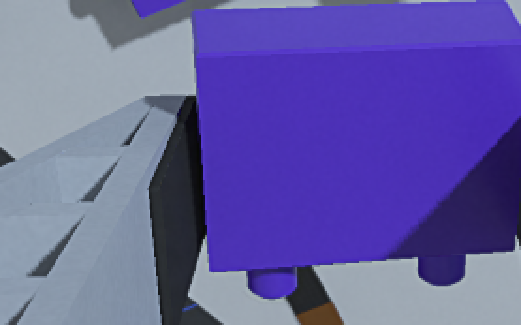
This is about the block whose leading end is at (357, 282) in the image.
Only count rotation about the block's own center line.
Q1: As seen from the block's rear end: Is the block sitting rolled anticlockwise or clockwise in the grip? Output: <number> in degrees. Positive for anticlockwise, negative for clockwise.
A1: 9
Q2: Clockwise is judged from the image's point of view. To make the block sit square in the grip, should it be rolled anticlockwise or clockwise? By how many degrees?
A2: 9° clockwise
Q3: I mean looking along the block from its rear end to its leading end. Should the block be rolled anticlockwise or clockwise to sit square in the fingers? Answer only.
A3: Clockwise
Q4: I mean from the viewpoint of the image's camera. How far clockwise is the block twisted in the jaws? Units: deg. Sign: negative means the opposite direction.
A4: -9
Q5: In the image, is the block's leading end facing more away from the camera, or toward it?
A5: Away
